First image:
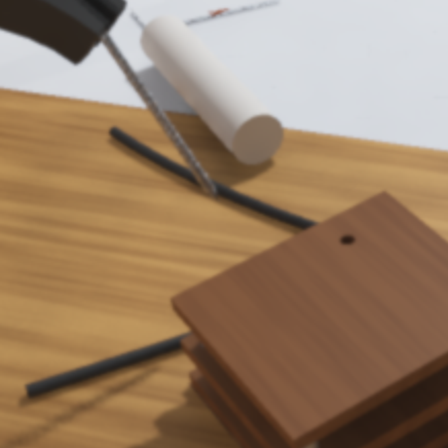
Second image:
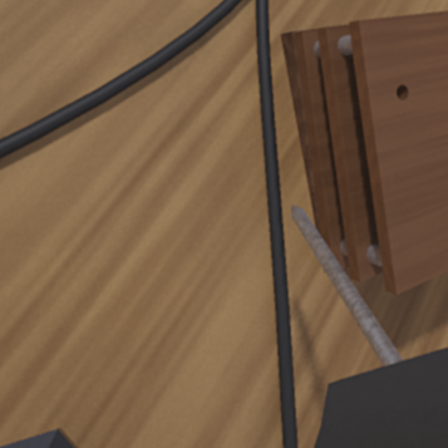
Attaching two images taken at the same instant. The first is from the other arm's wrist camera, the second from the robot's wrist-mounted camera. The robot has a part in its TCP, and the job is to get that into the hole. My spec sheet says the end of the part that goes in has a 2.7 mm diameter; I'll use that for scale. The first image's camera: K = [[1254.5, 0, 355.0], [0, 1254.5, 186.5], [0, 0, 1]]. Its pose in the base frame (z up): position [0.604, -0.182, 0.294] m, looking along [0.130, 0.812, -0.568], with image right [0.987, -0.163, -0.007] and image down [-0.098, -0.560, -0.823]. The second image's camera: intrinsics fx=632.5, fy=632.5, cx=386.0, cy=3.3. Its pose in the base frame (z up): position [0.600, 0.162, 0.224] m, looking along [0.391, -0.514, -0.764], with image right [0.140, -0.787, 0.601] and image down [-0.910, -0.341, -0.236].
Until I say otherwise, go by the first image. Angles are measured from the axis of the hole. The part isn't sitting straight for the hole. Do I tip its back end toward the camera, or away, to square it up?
Toward
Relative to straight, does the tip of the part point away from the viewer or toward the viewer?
toward
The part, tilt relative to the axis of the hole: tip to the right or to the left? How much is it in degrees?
Right, 21°
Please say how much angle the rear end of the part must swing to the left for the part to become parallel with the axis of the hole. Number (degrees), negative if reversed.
-21
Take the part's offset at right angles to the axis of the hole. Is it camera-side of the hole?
No.
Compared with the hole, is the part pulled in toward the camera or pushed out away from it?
Pushed out
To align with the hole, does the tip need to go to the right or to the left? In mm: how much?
Right, 31.6 mm
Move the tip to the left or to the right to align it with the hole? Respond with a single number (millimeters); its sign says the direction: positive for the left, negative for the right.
-31.6
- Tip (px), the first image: (217, 200)
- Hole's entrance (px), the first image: (347, 239)
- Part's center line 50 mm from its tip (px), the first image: (115, 52)
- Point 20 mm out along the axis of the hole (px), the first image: (339, 177)
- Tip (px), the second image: (292, 205)
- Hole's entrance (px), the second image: (402, 92)
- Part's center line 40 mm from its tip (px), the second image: (366, 321)
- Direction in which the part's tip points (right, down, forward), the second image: [-0.42, -0.16, 0.89]
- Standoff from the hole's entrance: 1.2 mm
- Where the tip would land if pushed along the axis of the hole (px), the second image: (289, 204)
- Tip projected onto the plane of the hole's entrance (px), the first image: (218, 203)
